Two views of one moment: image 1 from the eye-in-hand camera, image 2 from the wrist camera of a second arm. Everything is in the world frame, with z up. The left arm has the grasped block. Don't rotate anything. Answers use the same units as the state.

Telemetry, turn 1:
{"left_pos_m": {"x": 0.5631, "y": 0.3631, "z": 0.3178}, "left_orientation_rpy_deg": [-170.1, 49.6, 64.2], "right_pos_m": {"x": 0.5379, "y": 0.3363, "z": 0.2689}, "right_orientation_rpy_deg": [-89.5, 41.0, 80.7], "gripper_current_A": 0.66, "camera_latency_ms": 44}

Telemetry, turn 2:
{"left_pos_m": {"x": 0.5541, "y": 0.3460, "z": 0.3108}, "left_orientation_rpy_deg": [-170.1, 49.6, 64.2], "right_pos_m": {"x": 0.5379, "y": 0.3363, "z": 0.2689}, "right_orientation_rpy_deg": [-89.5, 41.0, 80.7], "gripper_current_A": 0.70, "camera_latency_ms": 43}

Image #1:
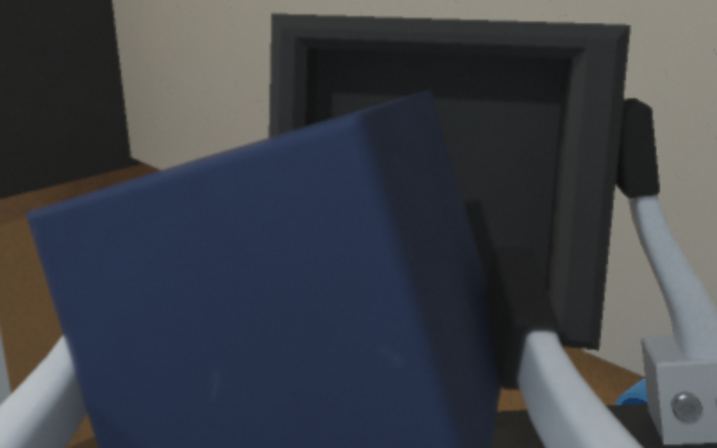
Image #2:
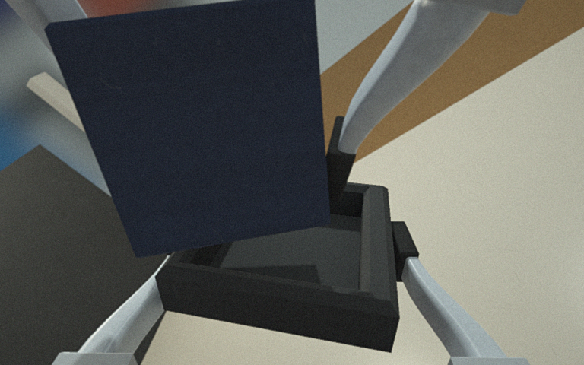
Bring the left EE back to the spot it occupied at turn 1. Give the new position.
{"x": 0.5631, "y": 0.3631, "z": 0.3178}

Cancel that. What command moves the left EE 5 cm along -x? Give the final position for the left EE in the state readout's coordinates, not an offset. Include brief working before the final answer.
Now at {"x": 0.5541, "y": 0.3460, "z": 0.3108}
Move by {"x": -0.0500, "y": 0.0000, "z": 0.0000}
x: 0.5541 - 0.0500 = 0.5041
y: 0.3460 + 0.0000 = 0.3460
z: 0.3108 + 0.0000 = 0.3108
Answer: {"x": 0.5041, "y": 0.3460, "z": 0.3108}
